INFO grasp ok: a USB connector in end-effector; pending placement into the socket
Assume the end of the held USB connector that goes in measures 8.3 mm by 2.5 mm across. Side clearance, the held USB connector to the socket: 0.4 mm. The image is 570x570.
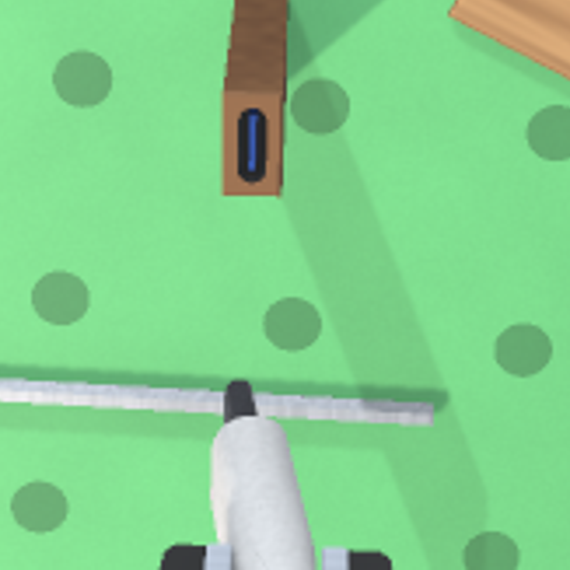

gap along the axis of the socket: 42.0 mm
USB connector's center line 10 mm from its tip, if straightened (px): [232, 478]
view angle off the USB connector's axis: 39°
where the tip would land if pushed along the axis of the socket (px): [252, 213]
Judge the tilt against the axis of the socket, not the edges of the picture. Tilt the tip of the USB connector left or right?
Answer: Right
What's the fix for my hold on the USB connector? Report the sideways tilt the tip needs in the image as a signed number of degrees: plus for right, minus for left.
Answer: 11°
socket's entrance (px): [252, 145]
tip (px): [236, 415]
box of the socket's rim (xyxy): [237, 108, 267, 182]
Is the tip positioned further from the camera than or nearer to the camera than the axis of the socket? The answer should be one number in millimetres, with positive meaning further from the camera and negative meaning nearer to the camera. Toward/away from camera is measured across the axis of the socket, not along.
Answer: 8.3
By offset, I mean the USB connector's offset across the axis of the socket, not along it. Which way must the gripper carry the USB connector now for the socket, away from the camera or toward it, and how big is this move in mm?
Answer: Toward the camera, 8.3 mm.
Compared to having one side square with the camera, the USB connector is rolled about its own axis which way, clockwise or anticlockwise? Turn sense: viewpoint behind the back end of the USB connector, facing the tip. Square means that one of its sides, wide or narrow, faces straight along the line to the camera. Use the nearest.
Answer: clockwise
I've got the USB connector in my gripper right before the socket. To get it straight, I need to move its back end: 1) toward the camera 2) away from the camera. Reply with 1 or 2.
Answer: 1
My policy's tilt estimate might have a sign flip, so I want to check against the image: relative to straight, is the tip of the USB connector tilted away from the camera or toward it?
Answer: The tip is tilted toward the camera.
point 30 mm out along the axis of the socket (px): [242, 270]
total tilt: 12°
